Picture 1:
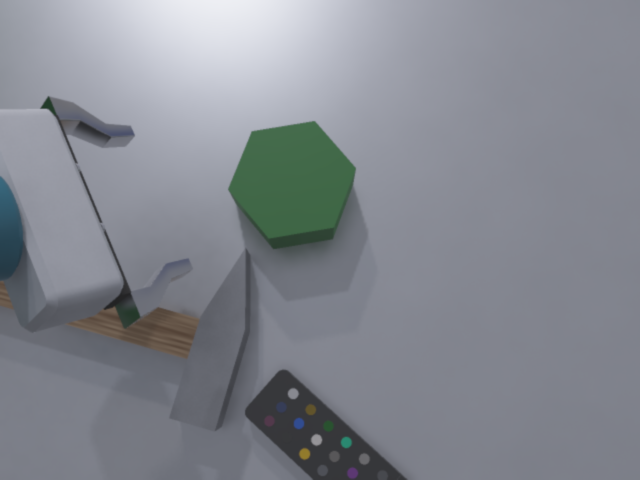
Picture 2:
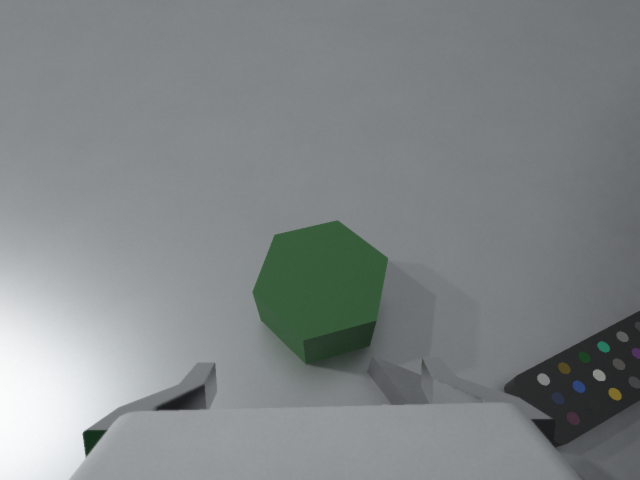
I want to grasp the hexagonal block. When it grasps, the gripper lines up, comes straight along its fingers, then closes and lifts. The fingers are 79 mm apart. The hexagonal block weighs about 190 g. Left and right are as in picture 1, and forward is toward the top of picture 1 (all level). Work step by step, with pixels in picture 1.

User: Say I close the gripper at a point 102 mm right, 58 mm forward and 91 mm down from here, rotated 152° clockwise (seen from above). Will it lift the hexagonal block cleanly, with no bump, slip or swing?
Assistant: Open fingertips: (288, 122) and (375, 184)
Their height above the table: 16 mm
Way in: clear.
The fingers overlap it by 13 mm from their tips.
They meet a corner or a slope.
That's too steep for friction to hold.
Answer: No.
